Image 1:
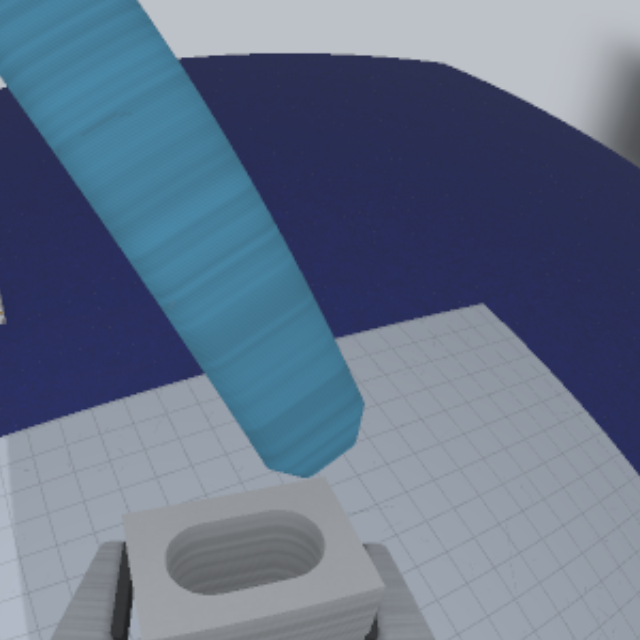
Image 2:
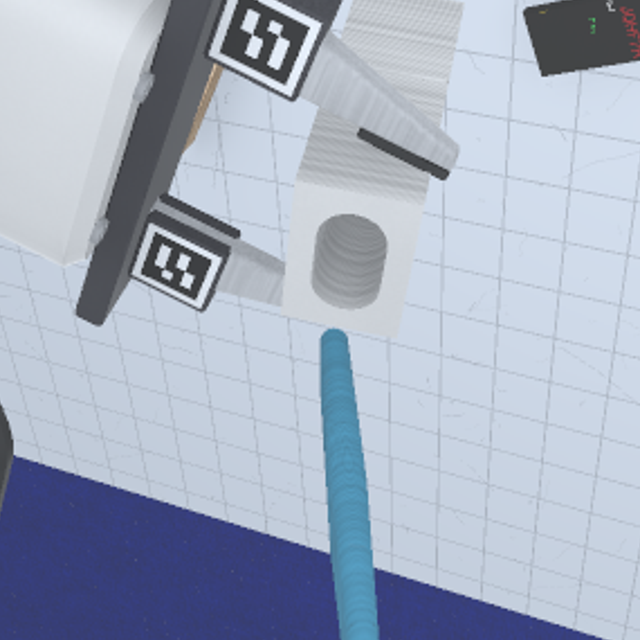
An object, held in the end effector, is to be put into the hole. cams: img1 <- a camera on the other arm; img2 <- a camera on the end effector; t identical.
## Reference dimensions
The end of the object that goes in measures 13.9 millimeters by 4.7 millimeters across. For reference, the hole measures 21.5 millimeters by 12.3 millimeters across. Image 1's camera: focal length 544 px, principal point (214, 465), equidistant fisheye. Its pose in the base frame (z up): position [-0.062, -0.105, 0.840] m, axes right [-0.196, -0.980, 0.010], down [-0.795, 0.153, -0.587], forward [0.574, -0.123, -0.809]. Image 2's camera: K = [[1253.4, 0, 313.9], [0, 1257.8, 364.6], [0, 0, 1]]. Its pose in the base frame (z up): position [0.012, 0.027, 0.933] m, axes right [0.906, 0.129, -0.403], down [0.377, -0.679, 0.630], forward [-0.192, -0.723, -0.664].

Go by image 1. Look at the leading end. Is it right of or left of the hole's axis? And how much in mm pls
Right, 9.4 mm
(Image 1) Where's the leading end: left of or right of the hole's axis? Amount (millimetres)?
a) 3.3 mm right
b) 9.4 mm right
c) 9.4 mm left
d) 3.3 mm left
b
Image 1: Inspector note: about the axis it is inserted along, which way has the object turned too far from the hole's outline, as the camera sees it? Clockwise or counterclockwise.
counterclockwise
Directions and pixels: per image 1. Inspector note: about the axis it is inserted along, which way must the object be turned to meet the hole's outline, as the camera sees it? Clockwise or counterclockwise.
clockwise
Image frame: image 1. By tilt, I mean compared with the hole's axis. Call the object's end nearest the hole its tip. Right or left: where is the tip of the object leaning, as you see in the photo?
right
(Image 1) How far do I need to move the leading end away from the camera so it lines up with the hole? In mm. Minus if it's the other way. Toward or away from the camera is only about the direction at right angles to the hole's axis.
-4.6
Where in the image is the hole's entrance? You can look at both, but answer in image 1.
(245, 549)
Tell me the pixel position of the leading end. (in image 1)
(327, 456)
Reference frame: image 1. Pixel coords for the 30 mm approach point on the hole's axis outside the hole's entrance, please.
(246, 344)
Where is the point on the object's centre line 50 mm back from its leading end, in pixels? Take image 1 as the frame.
(87, 61)
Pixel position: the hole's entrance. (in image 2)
(348, 263)
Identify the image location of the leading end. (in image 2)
(333, 359)
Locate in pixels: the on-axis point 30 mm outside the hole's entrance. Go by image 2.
(316, 388)
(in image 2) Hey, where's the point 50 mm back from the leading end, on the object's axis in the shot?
(345, 487)
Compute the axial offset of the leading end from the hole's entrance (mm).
13.1 mm
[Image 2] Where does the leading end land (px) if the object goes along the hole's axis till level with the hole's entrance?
(346, 308)
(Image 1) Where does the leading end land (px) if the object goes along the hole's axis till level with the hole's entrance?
(317, 529)
